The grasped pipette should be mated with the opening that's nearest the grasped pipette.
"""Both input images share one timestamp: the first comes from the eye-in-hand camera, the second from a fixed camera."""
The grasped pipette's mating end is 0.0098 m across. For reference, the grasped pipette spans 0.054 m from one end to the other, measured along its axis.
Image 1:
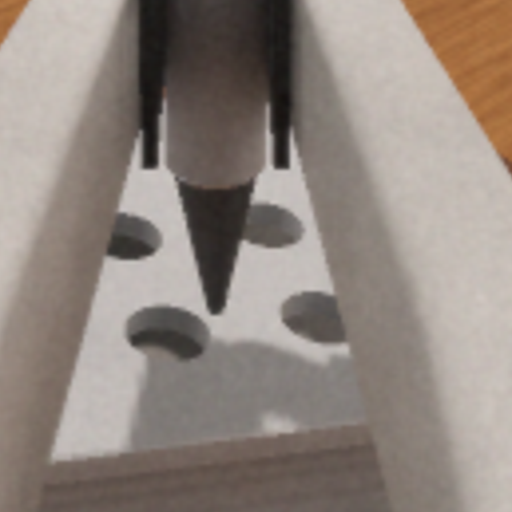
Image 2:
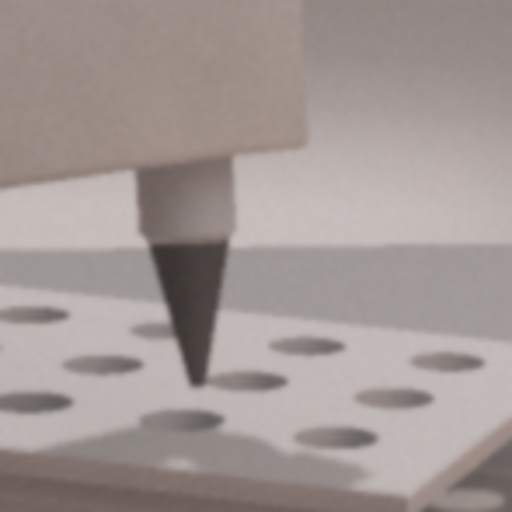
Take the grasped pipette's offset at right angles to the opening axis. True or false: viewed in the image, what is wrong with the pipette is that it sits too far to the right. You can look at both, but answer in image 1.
True
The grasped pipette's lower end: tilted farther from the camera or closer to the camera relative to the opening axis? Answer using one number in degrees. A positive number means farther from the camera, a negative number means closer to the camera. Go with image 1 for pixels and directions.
-3
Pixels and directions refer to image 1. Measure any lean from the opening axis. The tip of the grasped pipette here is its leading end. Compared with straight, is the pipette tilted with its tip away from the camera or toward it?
It's tilted with its tip toward the camera.
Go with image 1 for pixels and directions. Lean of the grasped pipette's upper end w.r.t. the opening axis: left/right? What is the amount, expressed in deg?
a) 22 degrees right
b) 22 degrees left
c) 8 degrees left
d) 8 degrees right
c
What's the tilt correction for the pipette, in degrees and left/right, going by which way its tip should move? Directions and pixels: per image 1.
8° left
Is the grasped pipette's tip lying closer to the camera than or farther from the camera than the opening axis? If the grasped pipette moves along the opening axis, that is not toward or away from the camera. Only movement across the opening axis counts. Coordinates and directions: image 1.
closer
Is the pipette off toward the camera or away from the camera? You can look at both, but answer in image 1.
toward the camera
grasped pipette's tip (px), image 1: (215, 310)
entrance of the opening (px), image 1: (167, 332)
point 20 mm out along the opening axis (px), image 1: (189, 186)
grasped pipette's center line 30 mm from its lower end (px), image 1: (215, 72)
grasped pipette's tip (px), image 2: (197, 387)
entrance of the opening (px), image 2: (182, 420)
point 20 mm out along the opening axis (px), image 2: (181, 264)
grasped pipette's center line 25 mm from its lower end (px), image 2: (185, 183)
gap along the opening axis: 5.8 mm
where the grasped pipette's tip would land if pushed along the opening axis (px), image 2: (197, 432)
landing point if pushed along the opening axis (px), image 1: (209, 351)
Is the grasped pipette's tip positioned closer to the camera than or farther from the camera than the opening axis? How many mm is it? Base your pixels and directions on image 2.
closer, 5.3 mm
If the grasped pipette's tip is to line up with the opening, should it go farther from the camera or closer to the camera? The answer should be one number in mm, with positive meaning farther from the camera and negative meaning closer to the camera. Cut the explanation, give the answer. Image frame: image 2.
5.3
